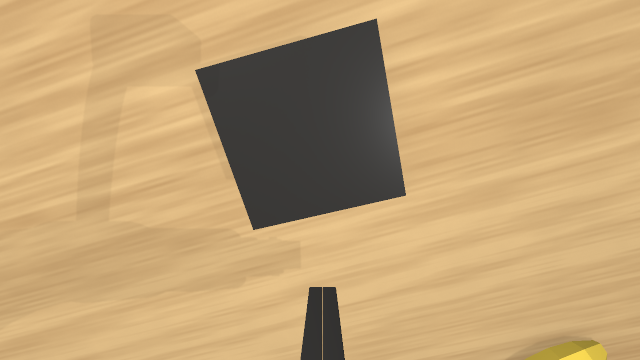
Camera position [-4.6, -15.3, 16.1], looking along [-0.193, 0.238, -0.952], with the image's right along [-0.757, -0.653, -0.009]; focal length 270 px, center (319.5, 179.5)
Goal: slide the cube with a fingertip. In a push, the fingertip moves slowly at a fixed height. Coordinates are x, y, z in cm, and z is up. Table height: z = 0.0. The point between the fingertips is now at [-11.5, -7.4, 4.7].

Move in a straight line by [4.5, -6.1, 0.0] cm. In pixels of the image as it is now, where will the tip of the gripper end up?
[336, 162]

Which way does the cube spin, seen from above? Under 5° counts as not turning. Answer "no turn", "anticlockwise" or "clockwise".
anticlockwise

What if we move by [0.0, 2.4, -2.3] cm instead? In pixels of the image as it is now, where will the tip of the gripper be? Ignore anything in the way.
[297, 299]

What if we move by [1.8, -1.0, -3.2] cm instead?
[311, 239]
